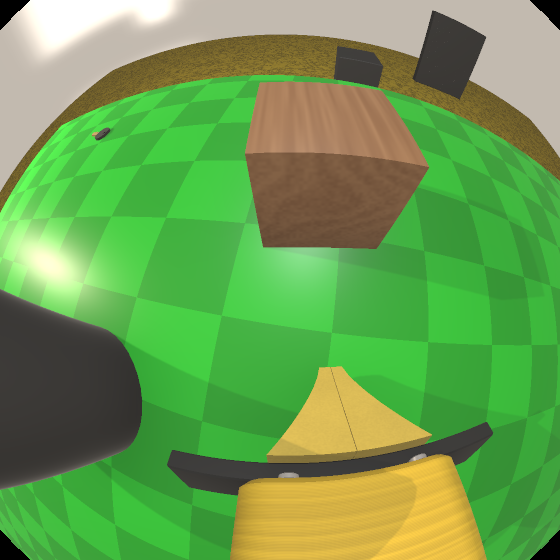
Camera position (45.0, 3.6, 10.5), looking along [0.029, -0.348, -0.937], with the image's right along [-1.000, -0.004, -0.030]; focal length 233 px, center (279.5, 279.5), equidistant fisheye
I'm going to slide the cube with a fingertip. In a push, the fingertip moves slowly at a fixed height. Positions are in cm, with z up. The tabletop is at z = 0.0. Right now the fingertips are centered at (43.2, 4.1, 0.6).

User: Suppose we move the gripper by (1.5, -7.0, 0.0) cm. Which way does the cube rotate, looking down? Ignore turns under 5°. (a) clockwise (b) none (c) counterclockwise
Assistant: a

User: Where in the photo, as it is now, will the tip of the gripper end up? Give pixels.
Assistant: (291, 226)

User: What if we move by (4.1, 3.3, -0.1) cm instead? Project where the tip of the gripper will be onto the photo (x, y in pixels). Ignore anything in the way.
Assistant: (232, 444)

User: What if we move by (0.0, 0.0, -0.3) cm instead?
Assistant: (328, 372)
